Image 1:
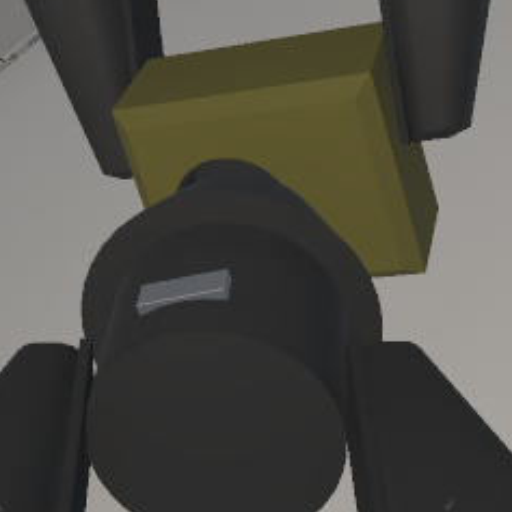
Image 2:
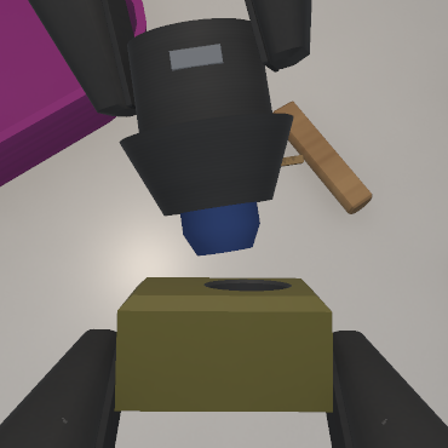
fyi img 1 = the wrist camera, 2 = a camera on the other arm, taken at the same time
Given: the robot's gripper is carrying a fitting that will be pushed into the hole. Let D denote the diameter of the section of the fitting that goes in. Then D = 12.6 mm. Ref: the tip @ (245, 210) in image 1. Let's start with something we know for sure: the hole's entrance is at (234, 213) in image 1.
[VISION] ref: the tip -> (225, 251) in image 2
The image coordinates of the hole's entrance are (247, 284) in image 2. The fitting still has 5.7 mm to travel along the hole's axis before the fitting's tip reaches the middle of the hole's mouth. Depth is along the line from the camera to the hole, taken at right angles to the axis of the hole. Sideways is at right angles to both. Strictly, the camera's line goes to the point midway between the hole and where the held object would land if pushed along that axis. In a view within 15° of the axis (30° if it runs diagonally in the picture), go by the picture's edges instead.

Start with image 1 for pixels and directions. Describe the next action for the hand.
Tilt the fitting's tail end 8.9° left and 3.4° to the far side, pivoting on its tip. Shift the fitting 0.9 mm left and 5.1 mm to the far side. Then push it straight in.
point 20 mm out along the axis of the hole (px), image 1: (186, 319)
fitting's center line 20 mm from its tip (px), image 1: (229, 325)
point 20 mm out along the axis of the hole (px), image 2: (248, 163)
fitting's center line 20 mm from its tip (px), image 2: (206, 129)
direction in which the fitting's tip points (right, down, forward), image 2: [0.15, 0.98, -0.15]
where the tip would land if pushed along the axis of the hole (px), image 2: (224, 287)
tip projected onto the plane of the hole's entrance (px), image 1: (257, 183)
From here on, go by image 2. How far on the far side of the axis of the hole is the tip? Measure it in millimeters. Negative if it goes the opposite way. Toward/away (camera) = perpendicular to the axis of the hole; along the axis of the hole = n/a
-3.6
